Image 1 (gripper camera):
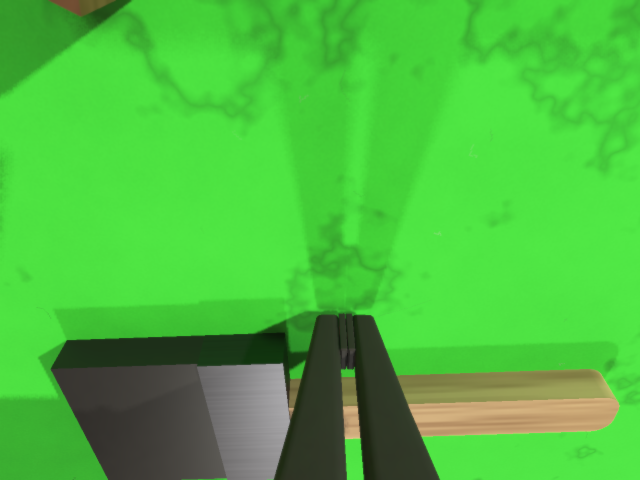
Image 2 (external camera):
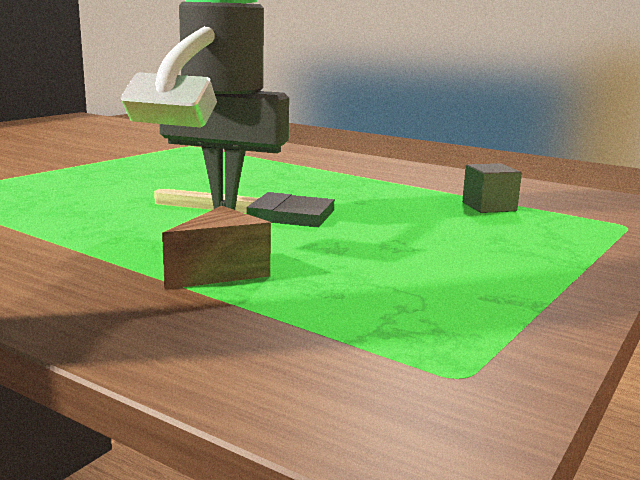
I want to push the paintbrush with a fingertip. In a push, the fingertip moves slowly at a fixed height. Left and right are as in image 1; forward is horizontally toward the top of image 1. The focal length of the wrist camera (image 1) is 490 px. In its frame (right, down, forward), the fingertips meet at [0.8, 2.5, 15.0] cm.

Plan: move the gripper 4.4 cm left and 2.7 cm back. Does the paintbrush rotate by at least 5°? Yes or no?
Yes
